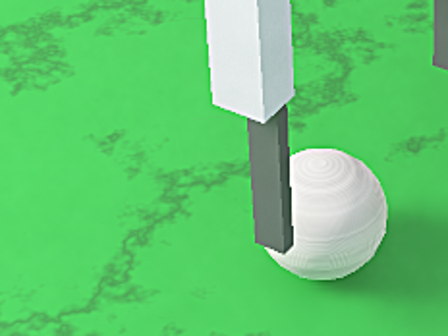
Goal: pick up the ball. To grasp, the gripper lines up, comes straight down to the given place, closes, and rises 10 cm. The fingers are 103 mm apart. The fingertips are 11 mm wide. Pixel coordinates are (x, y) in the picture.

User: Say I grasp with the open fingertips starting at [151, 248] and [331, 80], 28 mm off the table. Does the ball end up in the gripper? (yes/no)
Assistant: no
